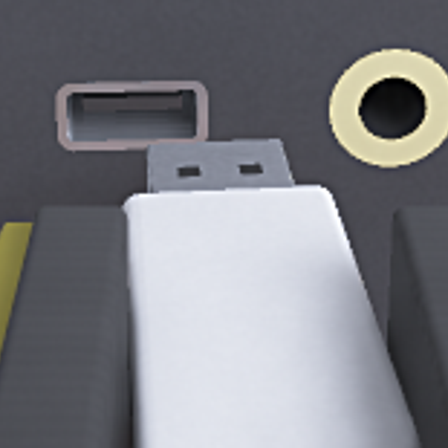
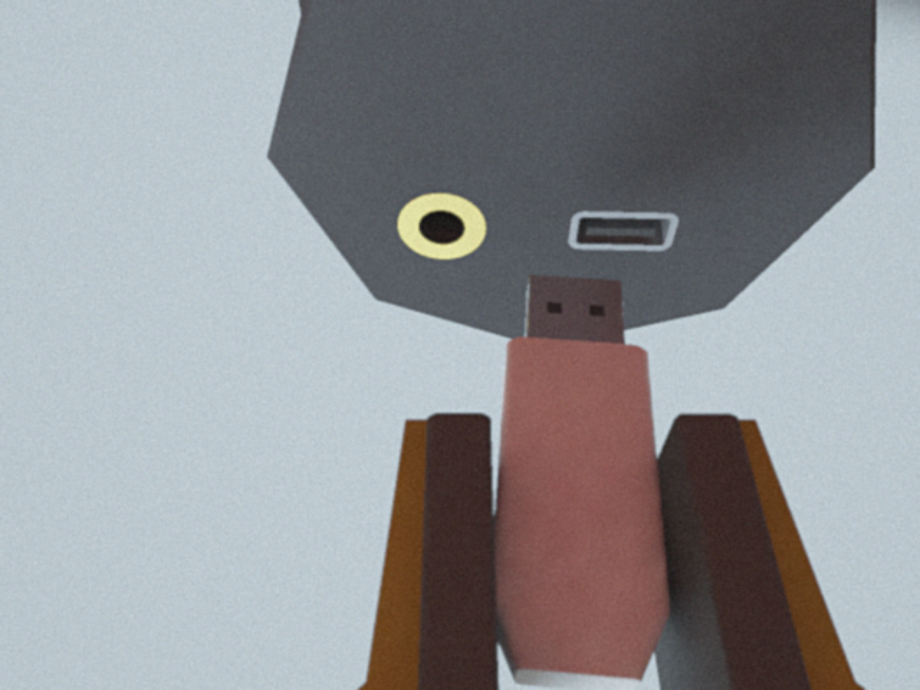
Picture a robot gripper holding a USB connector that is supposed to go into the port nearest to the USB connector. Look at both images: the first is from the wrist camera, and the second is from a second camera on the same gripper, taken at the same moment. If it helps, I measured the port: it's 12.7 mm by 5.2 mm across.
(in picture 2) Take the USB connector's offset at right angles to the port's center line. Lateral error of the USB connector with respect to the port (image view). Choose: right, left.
Left
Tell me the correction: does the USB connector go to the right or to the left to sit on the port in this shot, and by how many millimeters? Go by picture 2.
To the right, 7.3 millimeters
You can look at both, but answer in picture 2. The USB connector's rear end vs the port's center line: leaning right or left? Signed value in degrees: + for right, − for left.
-2.6
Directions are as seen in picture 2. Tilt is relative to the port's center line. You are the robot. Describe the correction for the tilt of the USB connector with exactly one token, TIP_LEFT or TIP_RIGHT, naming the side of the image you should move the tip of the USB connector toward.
TIP_LEFT
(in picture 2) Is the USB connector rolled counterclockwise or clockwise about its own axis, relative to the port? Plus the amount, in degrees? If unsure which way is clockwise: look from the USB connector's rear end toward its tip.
clockwise, 0.6°
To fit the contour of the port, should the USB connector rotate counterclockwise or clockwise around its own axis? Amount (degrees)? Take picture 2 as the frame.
counterclockwise, 0.6°
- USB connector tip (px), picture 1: [213, 163]
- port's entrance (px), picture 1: [132, 115]
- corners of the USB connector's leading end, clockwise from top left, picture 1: [146, 143], [280, 137], [279, 183], [147, 188]
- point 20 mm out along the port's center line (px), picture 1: [129, 221]
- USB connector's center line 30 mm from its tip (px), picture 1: [254, 370]
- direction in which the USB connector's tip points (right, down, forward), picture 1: [-0.09, -0.28, 0.96]
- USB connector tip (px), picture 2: [573, 287]
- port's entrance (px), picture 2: [622, 231]
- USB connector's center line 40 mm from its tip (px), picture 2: [575, 585]
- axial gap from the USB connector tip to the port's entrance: 10.7 mm
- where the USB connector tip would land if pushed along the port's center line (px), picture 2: [569, 231]
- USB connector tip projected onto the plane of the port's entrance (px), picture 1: [208, 111]
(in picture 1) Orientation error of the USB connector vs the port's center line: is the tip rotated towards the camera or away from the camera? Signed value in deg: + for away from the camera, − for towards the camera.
0.0
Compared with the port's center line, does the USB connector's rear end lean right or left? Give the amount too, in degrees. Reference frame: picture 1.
right, 2.7°
